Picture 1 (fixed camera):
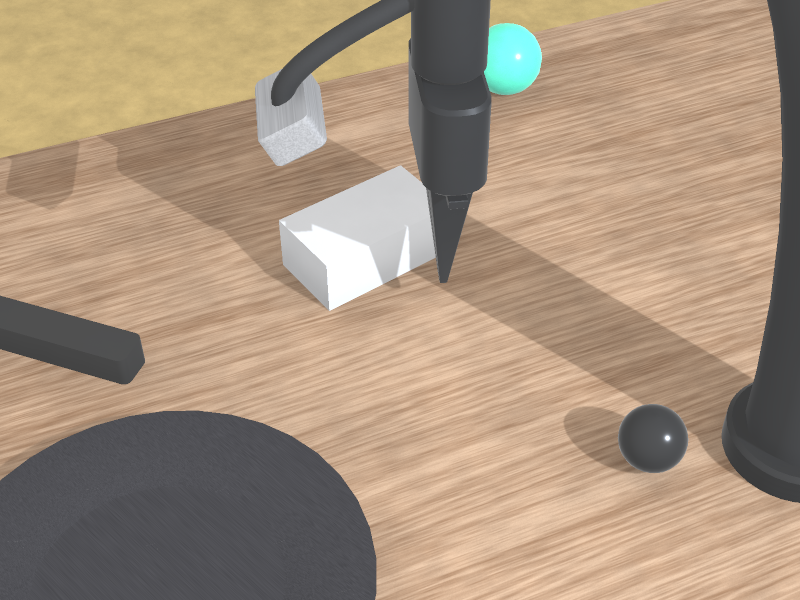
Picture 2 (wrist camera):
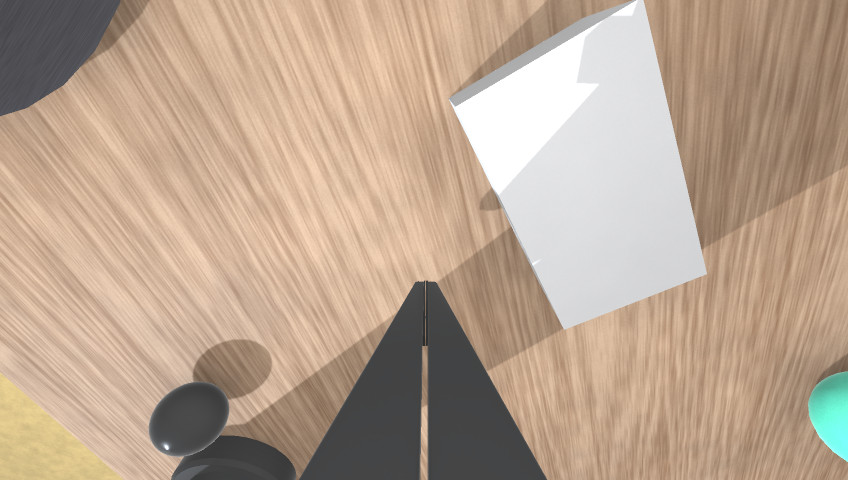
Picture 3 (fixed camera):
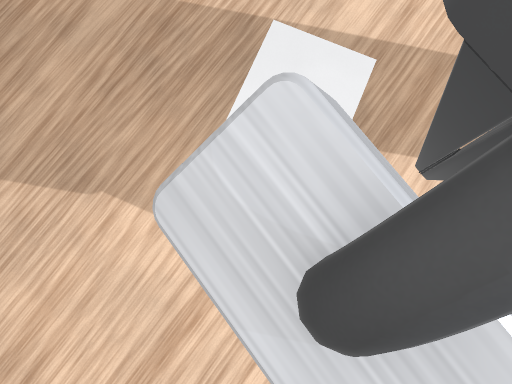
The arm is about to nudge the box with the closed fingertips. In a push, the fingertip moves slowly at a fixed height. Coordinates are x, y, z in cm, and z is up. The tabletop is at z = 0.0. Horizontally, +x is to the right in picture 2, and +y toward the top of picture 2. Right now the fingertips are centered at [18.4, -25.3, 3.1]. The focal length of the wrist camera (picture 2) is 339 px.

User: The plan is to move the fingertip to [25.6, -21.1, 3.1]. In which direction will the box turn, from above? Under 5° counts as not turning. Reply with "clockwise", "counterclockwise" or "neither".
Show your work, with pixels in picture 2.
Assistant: The push goes from [425, 285] to [596, 201].
In picture 2, it goes mostly right.
The center of mass is at [572, 182]. Projected to the push's height, it's at [581, 189].
The push's line passes below the center of mass.
Pushing right, below the center of mass, turns it counterclockwise.
Answer: counterclockwise

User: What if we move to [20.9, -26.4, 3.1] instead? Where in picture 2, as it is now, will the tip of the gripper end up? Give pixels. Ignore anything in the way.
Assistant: [475, 305]

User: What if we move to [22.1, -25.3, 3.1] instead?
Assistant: [502, 285]

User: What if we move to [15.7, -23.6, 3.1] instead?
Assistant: [364, 254]

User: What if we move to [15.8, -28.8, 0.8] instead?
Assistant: [379, 314]

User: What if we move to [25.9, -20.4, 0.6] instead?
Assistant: [582, 170]
